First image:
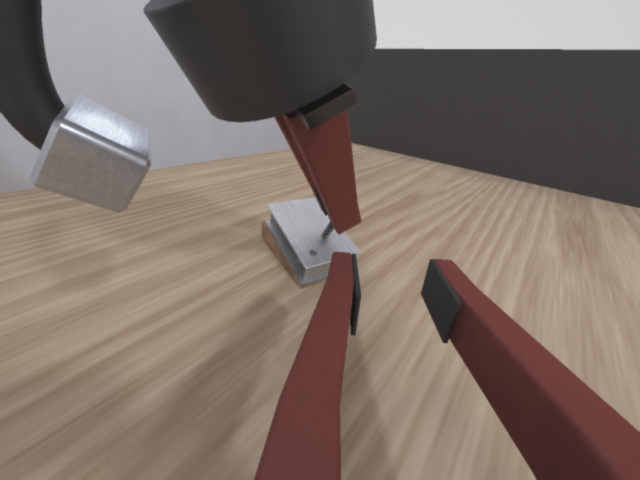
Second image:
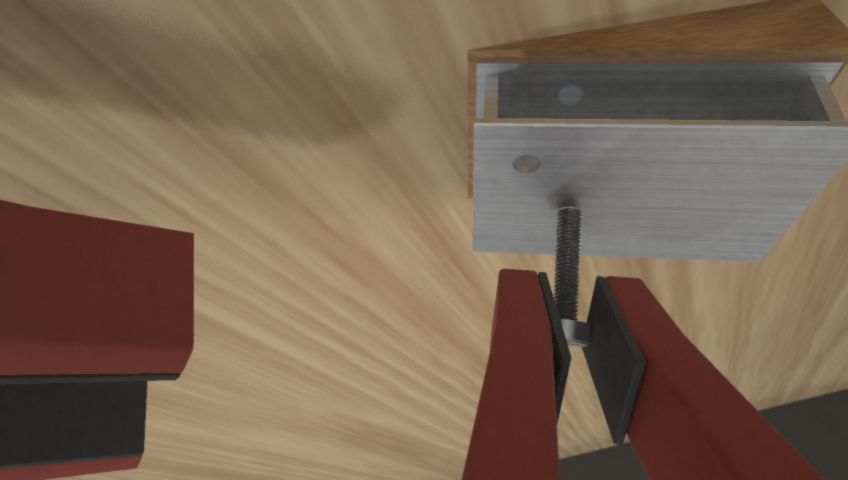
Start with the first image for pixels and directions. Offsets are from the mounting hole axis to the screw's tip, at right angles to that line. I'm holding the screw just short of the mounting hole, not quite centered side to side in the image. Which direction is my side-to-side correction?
Leftward.
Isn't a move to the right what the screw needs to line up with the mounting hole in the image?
No
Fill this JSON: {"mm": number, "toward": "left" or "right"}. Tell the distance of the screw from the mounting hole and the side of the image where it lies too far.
{"mm": 4.3, "toward": "right"}
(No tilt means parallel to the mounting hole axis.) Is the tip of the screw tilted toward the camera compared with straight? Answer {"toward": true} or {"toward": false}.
{"toward": true}
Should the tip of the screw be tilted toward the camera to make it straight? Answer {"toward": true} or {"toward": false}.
{"toward": false}
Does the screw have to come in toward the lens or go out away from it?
in
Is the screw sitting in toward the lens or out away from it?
out
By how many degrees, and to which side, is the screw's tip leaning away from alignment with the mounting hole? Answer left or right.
16 degrees, left
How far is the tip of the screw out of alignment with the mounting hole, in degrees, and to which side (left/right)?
16 degrees, left
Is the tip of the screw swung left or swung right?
It's swung left.
